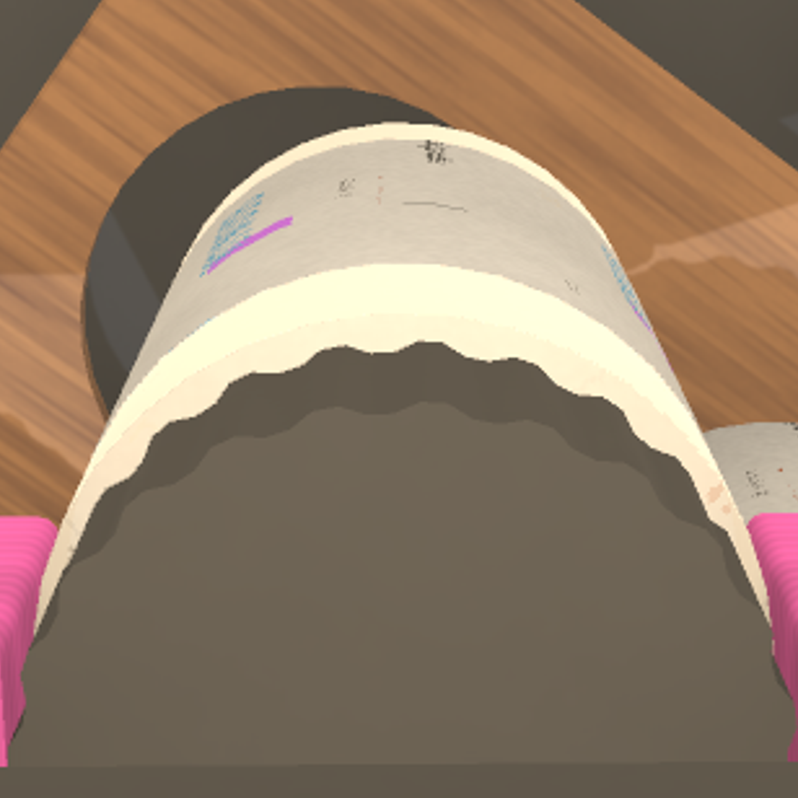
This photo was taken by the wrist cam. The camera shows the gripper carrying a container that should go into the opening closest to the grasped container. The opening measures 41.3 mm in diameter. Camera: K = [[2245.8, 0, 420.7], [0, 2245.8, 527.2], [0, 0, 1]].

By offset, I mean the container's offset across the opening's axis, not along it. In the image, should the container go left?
Yes
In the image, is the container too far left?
No
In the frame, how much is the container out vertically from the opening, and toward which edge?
2 mm, toward the bottom edge
